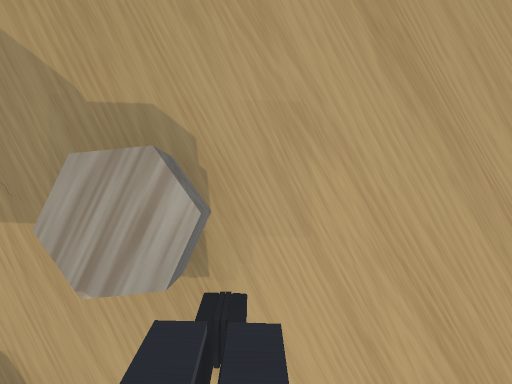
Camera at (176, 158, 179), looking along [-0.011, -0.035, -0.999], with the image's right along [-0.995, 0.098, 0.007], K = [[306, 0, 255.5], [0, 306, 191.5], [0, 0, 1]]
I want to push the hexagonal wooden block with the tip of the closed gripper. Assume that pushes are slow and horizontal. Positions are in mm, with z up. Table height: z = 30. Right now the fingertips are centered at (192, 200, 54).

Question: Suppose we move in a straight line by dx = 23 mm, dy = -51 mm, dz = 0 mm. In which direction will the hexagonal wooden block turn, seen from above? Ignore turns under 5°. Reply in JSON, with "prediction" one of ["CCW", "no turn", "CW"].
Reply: {"prediction": "CCW"}
